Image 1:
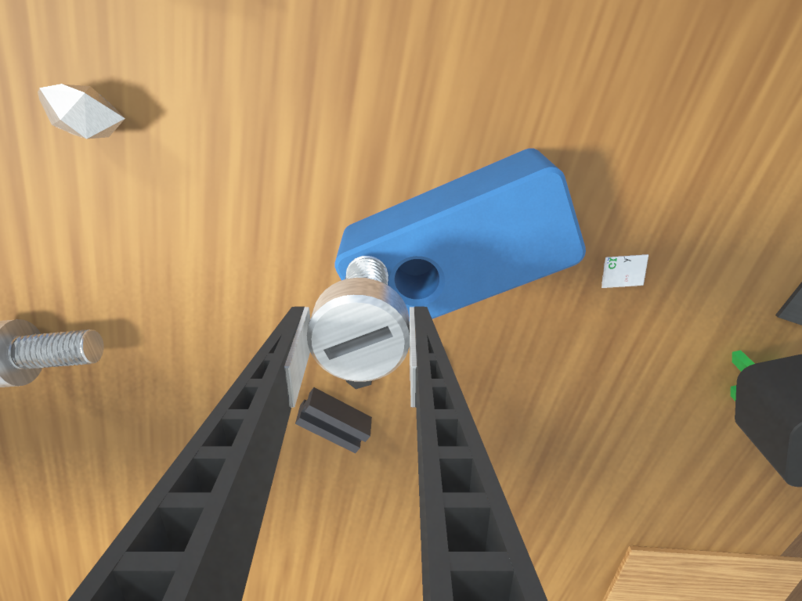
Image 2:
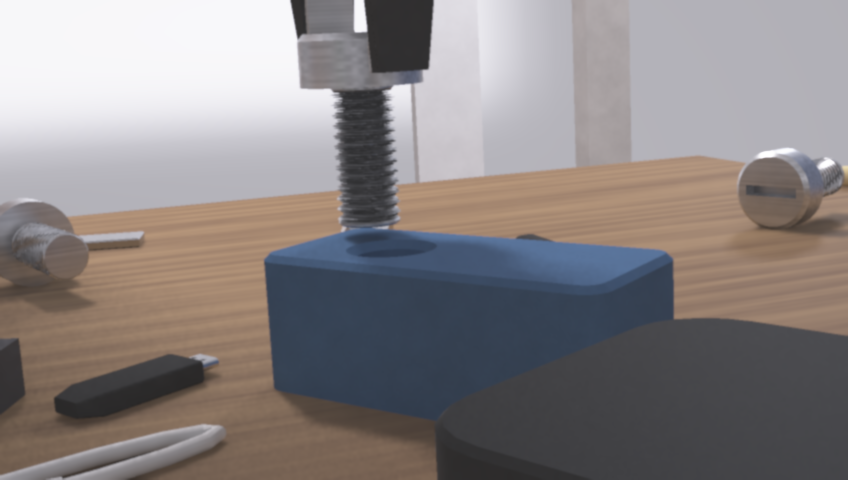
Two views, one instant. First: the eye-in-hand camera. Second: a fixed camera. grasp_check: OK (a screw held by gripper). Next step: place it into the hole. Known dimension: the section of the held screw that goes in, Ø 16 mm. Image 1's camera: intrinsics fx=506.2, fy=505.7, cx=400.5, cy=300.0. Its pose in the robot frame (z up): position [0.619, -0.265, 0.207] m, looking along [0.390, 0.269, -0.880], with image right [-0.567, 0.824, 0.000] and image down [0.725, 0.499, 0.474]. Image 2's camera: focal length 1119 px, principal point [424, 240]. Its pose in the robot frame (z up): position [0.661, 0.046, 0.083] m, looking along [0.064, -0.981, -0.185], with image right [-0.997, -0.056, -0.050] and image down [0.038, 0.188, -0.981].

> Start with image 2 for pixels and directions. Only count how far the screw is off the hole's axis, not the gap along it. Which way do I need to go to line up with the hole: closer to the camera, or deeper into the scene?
Closer to the camera.
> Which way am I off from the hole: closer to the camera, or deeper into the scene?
Deeper into the scene.
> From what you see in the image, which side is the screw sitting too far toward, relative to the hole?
The left
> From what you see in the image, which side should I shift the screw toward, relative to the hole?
The right
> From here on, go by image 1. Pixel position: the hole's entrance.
[417, 281]
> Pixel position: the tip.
[367, 274]
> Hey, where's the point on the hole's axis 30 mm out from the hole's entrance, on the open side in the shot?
[419, 321]
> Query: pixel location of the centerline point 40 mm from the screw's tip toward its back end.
[359, 330]
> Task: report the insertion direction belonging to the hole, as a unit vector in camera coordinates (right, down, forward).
[0.00, -0.47, 0.88]
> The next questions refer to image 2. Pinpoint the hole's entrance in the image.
[391, 248]
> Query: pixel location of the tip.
[369, 222]
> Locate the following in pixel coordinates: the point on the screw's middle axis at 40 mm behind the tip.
[360, 61]
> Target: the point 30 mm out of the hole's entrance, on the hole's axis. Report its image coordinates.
[384, 120]
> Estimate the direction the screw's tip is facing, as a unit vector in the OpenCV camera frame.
[0.05, 0.98, 0.19]
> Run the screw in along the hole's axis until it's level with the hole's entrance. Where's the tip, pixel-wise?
[370, 235]
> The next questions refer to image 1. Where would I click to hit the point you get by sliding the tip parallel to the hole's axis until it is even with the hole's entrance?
[367, 270]
